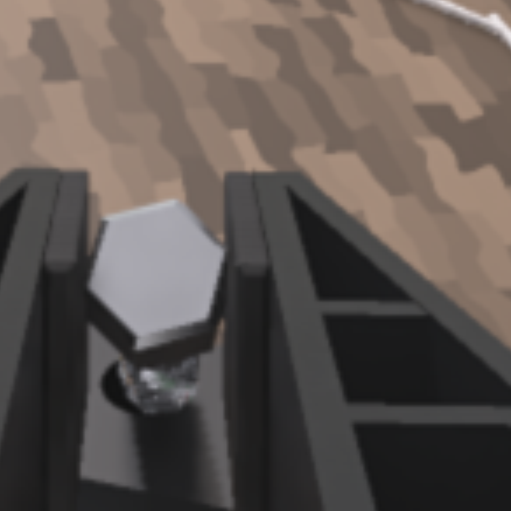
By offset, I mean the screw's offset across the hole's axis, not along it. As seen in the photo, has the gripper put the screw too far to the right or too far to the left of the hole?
It has put it too far to the right.
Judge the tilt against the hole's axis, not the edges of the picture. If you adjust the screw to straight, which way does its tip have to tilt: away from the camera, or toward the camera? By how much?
Toward the camera, 33 degrees
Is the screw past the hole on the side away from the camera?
No
